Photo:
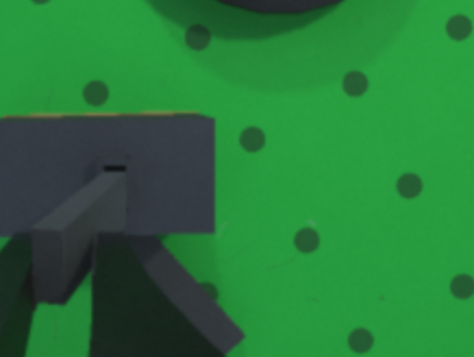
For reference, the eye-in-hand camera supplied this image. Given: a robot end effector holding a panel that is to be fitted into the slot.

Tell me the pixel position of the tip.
[115, 197]
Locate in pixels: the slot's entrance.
[115, 190]
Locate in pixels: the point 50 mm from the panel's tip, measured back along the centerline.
[63, 250]
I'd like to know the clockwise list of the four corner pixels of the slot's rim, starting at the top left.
[103, 165], [125, 165], [126, 214], [104, 215]
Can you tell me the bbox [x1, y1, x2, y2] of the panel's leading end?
[104, 171, 126, 223]
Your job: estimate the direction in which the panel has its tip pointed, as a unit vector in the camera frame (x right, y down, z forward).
[0.24, -0.15, 0.96]
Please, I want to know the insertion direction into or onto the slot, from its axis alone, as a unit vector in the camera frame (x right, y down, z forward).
[0.01, -0.11, 0.99]
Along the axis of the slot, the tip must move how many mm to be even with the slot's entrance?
Can't tell exactly from nearly end-on: about 0 to 18 mm. A look from the side would settle it.
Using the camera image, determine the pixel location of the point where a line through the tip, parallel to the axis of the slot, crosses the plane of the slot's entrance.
[115, 190]
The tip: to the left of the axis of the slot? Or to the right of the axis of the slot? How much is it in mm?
0.0 mm
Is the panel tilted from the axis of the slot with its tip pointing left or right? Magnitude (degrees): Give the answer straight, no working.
right, 13°
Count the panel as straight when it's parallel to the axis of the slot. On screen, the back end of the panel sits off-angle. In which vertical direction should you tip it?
Up
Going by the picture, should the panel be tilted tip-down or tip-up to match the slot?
tip-down
